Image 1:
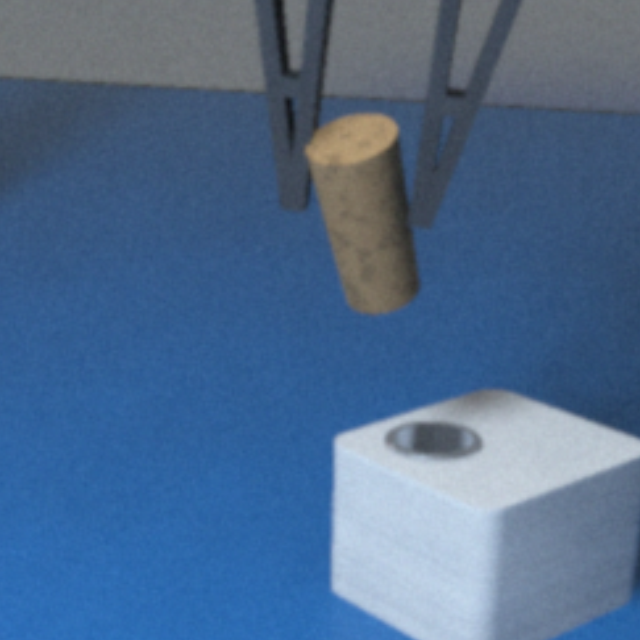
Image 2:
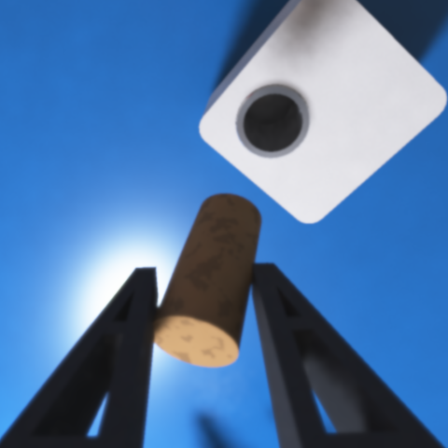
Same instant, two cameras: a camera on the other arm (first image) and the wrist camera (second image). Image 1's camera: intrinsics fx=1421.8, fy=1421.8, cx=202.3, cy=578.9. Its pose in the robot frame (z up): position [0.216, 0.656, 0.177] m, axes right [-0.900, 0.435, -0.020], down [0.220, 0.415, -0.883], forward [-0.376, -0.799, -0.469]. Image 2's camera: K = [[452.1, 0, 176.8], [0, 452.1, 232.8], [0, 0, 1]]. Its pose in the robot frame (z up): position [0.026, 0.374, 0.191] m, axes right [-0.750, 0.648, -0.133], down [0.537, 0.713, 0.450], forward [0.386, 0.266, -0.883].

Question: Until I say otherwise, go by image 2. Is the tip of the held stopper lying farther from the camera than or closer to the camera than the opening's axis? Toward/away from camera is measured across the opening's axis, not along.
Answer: farther
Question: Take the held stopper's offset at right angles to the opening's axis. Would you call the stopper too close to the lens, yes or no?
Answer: No
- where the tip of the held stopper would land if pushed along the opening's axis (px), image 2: [233, 167]
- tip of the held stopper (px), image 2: [230, 217]
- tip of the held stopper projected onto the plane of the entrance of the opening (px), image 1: [376, 458]
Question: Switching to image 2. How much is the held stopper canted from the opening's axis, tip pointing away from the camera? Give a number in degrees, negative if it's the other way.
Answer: -19
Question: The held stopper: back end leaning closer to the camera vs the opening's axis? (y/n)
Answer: no
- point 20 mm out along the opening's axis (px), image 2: [276, 141]
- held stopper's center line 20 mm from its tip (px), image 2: [211, 280]
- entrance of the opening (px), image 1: [433, 438]
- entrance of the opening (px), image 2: [272, 123]
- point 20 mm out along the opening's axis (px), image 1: [438, 354]
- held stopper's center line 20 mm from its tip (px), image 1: [366, 209]
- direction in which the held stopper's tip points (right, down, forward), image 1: [0.26, 0.68, 0.69]
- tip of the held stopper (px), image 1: [383, 291]
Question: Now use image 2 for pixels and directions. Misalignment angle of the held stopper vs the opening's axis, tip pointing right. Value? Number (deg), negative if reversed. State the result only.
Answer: 11
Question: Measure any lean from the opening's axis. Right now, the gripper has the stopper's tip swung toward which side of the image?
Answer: Right
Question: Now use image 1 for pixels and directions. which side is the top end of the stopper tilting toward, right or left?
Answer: left
